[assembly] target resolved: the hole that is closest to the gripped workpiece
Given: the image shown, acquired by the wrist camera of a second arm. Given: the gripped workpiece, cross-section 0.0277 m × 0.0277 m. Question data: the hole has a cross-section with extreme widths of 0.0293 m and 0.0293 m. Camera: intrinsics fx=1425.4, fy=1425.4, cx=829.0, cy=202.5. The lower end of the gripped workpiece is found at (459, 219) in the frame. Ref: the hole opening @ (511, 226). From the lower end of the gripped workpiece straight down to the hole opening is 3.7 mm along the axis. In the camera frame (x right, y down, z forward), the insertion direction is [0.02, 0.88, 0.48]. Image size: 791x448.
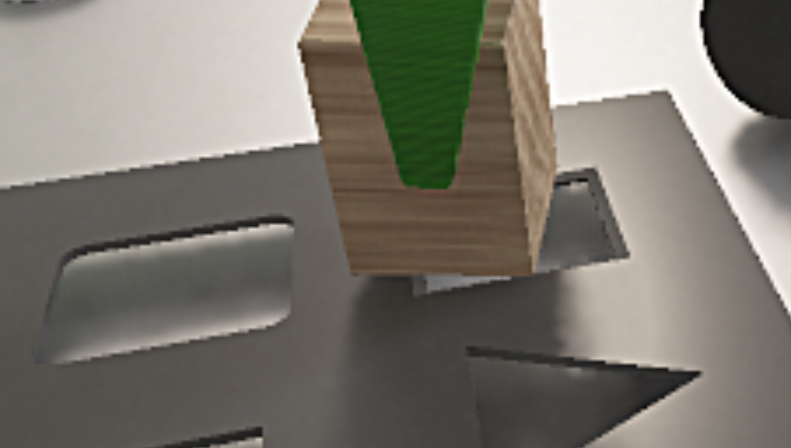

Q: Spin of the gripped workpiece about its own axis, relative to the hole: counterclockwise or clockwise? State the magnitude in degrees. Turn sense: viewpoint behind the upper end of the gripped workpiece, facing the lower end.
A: 17 deg clockwise

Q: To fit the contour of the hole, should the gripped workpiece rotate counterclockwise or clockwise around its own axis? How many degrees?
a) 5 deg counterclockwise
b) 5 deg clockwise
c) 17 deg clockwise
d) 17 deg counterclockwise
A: d

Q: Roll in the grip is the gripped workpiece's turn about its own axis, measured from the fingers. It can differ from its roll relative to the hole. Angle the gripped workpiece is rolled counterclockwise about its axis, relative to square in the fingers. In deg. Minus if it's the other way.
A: -4

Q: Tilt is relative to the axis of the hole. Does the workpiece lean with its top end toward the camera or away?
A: toward

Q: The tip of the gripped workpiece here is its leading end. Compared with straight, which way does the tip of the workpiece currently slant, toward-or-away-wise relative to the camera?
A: Away from the camera

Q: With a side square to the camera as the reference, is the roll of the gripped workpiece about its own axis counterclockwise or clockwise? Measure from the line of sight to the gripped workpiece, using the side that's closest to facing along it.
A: Clockwise

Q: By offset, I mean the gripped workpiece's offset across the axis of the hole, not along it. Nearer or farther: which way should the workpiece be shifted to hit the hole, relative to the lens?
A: Farther

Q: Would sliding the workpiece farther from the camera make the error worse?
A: No

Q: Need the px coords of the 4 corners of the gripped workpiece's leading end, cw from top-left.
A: (393, 167), (554, 170), (531, 276), (354, 274)

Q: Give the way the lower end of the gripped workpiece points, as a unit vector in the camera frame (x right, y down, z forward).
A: [-0.03, 0.78, 0.62]

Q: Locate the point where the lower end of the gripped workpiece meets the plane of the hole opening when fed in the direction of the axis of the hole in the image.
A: (463, 239)
